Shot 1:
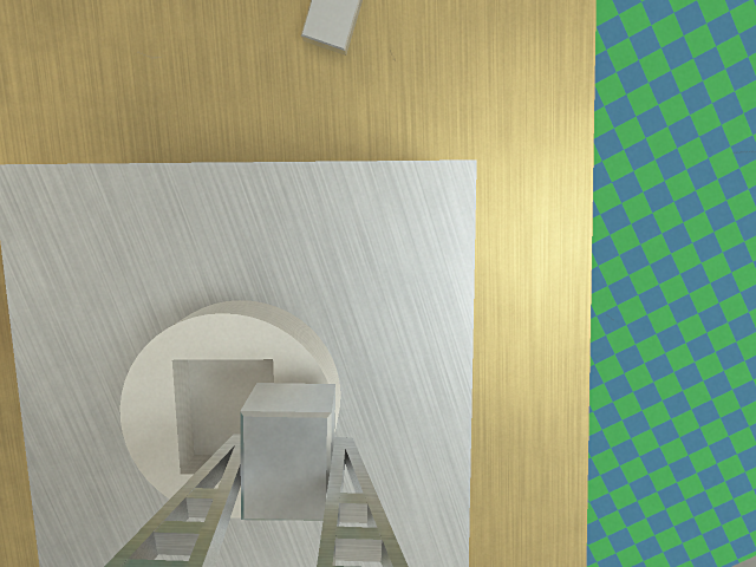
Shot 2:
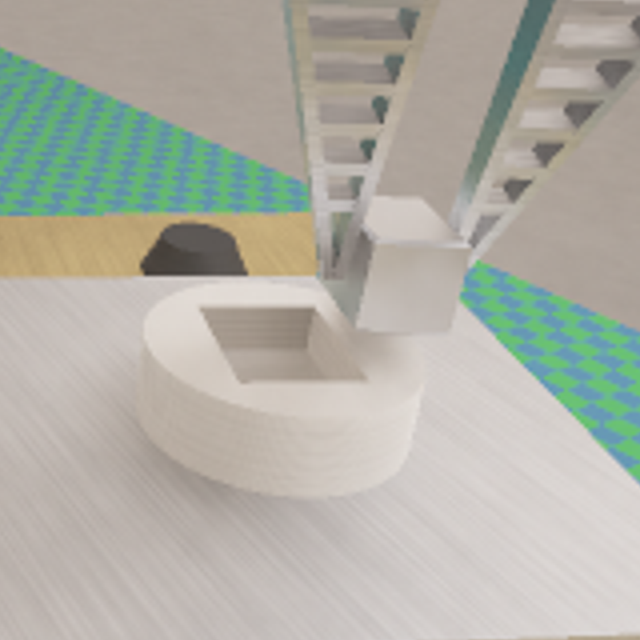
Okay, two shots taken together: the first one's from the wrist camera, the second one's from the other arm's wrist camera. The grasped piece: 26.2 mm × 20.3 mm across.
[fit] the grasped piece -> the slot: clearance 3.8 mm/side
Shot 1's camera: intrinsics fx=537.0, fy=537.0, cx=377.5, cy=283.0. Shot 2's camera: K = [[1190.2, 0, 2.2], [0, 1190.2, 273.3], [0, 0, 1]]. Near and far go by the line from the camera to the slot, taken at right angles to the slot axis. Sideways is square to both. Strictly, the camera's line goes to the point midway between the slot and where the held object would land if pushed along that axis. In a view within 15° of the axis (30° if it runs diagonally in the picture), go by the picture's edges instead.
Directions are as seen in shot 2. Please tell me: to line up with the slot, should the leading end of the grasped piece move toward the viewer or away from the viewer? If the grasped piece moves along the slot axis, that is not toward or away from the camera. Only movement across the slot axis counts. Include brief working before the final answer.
Shot 2: leading end at (378, 308), slot at (279, 342)
Shot 1: leading end at (296, 430), slot at (225, 417)
Let g be the gap along the axis, d the offset away from shot 2's camera, and s the offset to the right in shot 2
s ≈ 19.2 mm
In shot 2 it looks 11.0 mm out along the axis: 0.89 g + 0.46 d - 0.02 s = 11.0
In shot 1 it looks -7.1 mm out along the axis: 0.47 g - 0.87 d - 0.18 s = -7.1
Solving: g = 8.3 mm, d = 8.7 mm
Answer: Toward
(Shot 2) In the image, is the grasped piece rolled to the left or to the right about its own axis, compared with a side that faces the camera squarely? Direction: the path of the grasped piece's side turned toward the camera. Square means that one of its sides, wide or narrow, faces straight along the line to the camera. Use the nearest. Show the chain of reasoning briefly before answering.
Across its leading end, its midline runs from (337, 306) to (419, 309)
Square to the camera, that would run from (335, 298) to (422, 318)
So it's rolled about 25° to the right
Answer: Right
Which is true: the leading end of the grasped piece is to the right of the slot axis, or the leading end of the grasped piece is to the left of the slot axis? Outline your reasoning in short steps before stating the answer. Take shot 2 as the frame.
Leading end at (378, 308), slot at (279, 342)
Gap along the axis ≈ 8.3 mm
Pushed straight in, it lands at (371, 341)
Its miss has a component of 90.8 px to the right
Scale that way ≈ 4.73 px/mm
Offset = 90.8 / 4.73 = 19.2 mm
Answer: Right
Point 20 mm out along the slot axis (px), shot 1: (202, 451)
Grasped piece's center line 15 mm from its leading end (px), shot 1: (288, 456)
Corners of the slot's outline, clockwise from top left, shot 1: (172, 359), (273, 359), (277, 473), (180, 474)
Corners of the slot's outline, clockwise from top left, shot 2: (197, 306), (314, 306), (369, 381), (239, 383)
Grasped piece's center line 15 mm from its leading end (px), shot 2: (394, 244)
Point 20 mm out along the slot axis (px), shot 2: (293, 259)
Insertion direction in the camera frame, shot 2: [-0.05, 0.90, 0.43]
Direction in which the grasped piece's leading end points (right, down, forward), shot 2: [-0.08, 0.91, 0.42]
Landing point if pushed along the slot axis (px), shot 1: (301, 417)
